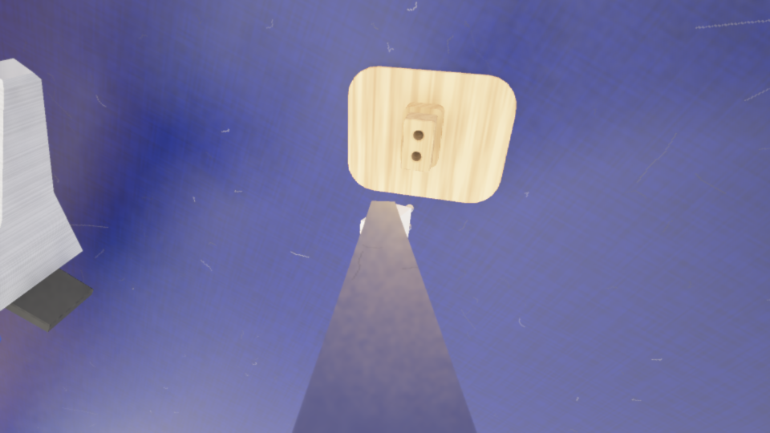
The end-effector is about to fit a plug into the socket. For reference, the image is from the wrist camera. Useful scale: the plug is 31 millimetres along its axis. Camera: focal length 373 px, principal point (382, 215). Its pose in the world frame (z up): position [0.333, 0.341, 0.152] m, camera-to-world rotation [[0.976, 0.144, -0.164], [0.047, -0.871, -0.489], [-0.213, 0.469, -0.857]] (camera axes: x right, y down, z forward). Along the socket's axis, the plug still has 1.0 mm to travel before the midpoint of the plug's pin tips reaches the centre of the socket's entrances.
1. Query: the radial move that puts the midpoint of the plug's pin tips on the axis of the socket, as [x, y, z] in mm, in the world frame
[0.4, 29.2, 0.0]
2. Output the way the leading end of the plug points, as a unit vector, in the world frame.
[0.28, -0.10, -0.95]
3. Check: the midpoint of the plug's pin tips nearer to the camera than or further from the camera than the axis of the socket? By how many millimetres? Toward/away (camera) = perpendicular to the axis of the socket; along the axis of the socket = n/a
28.5 mm further
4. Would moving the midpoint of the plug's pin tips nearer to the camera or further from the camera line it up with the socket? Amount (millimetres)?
28.5 mm nearer
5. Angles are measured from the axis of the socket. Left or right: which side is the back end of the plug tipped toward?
Left
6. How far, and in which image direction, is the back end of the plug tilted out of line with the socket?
17.2° to the left
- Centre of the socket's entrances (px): (417, 146)
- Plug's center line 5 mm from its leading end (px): (403, 221)
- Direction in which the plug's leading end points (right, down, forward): [0.47, -0.32, 0.82]
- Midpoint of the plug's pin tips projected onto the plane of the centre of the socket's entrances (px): (409, 216)
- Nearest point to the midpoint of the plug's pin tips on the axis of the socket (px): (416, 147)
